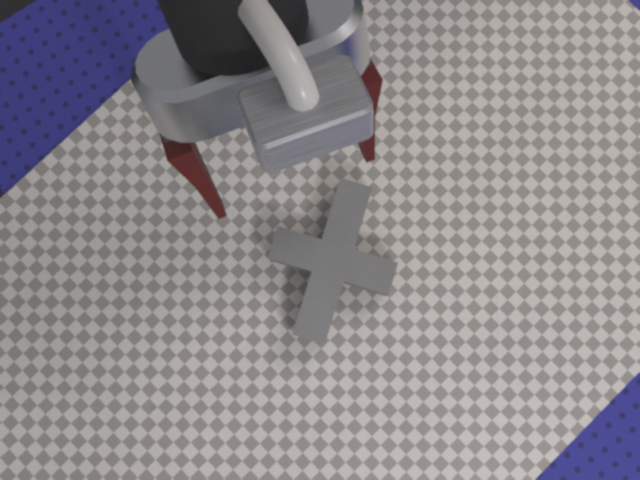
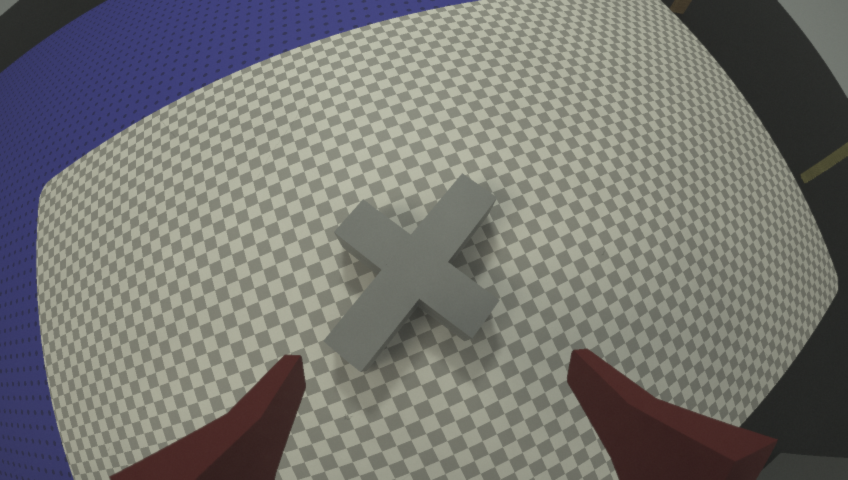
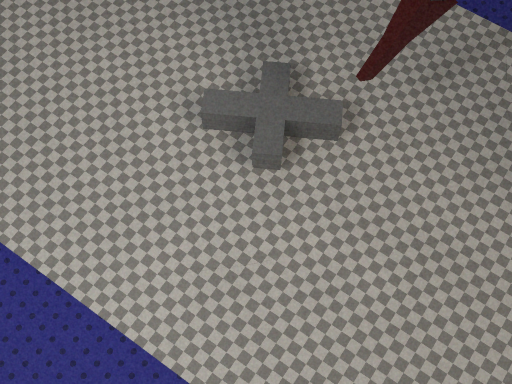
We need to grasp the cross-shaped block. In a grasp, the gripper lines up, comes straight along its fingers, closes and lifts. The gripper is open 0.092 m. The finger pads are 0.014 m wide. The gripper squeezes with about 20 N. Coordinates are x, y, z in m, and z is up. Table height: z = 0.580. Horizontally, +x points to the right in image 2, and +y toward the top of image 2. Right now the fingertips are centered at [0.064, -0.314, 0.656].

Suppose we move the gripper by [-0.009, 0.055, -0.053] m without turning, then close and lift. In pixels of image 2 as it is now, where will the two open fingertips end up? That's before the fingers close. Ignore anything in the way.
[321, 256] and [502, 256]

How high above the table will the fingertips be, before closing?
0.023 m

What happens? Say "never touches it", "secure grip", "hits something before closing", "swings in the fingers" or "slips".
slips

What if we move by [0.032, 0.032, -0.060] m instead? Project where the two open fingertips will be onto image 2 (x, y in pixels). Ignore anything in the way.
[403, 307] and [575, 302]

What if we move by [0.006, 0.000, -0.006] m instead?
[323, 371] and [576, 363]

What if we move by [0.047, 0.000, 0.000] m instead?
[443, 375] and [670, 352]

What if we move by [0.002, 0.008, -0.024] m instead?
[326, 351] and [550, 346]
